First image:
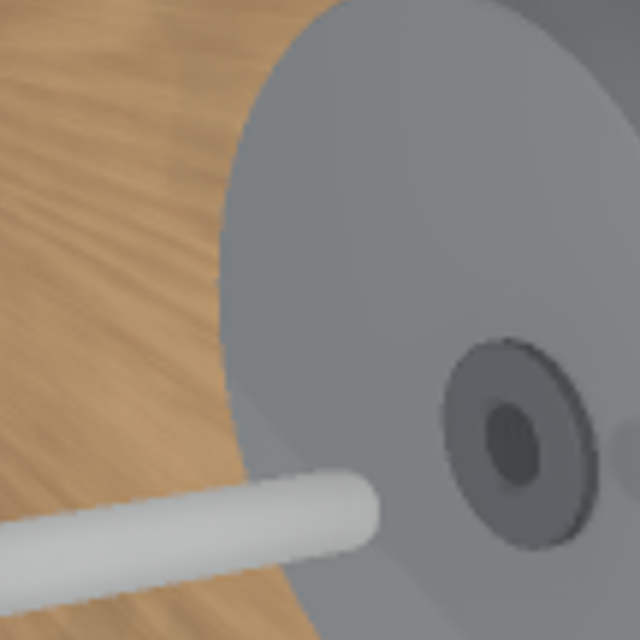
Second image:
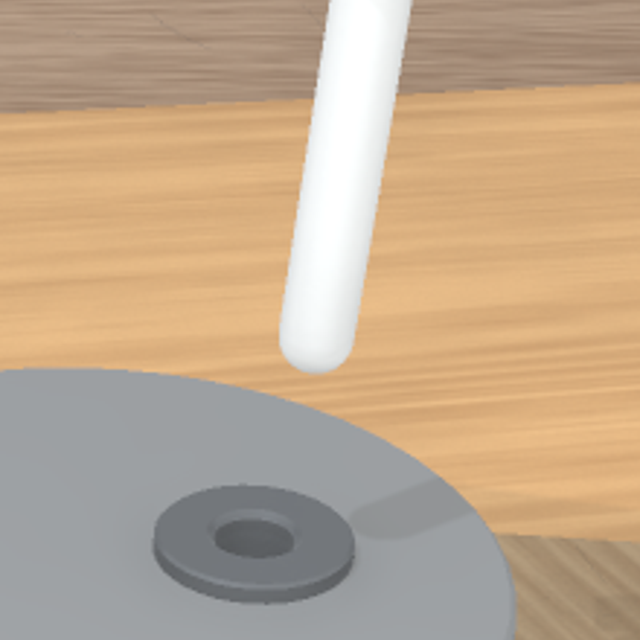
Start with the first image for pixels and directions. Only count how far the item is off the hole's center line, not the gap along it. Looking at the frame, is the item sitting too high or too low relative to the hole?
Too low

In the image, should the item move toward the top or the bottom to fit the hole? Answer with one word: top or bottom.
top

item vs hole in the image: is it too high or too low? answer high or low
low

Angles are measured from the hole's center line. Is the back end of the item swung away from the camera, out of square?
No

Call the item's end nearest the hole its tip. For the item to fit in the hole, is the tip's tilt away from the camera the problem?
Yes

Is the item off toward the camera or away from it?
toward

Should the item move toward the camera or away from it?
away
